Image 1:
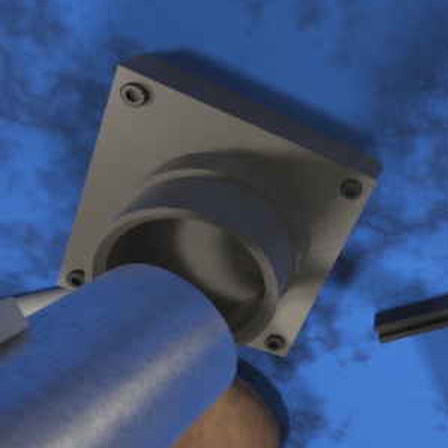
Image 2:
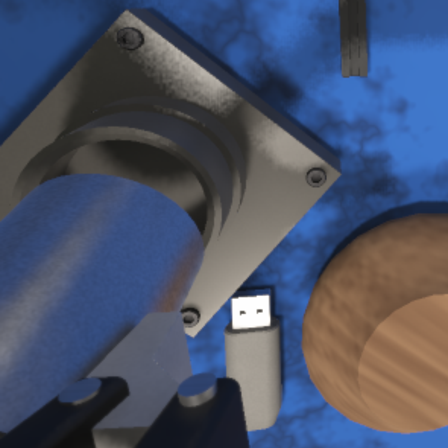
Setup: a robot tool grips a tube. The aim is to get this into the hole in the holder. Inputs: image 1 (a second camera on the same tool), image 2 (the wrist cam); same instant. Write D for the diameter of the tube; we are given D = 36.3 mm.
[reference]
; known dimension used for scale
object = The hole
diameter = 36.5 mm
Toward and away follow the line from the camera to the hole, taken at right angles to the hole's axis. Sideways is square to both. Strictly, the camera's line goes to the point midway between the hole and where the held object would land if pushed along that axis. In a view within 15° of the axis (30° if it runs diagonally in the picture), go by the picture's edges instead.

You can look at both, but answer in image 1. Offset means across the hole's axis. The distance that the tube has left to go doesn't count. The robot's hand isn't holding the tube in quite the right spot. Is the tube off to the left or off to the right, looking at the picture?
It's off to the right.
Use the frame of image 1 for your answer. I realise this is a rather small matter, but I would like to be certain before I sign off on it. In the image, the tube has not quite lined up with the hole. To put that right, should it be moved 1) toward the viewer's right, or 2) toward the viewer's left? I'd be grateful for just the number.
2
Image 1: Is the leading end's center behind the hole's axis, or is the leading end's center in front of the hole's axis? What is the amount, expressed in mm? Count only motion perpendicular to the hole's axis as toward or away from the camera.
behind, 2.2 mm
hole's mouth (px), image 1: (184, 287)
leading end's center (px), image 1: (164, 336)
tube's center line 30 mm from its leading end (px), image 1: (30, 438)
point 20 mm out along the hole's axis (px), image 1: (147, 343)
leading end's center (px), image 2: (114, 241)
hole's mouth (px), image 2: (121, 215)
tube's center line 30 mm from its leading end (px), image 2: (28, 365)
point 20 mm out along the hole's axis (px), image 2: (86, 252)
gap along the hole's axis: 14.3 mm
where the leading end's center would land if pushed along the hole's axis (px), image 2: (135, 216)
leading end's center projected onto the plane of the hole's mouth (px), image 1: (188, 297)
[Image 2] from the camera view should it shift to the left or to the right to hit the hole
to the left
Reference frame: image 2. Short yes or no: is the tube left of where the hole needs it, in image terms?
No
